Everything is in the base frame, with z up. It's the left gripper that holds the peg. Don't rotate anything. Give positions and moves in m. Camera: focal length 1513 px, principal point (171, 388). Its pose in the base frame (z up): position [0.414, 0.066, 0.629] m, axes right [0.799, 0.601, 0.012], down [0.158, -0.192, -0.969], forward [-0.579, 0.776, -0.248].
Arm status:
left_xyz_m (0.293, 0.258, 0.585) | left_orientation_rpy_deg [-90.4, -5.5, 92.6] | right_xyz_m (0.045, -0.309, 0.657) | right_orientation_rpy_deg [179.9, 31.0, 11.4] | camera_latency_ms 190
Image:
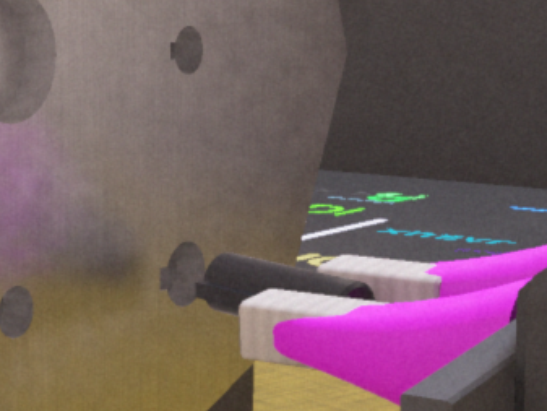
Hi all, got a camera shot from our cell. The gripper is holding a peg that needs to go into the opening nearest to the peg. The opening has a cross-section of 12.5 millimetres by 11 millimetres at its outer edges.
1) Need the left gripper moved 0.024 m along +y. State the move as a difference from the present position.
(0.000, 0.024, 0.000)
